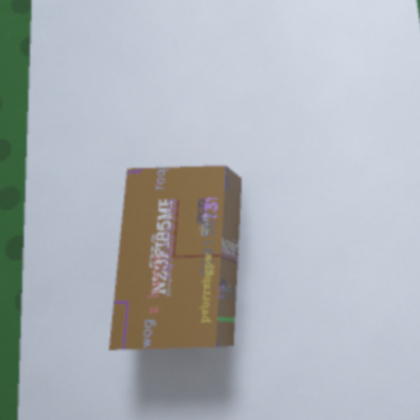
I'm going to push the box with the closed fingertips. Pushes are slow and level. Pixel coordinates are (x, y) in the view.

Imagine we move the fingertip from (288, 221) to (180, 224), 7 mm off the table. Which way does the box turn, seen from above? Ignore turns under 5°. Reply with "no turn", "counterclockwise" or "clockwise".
counterclockwise
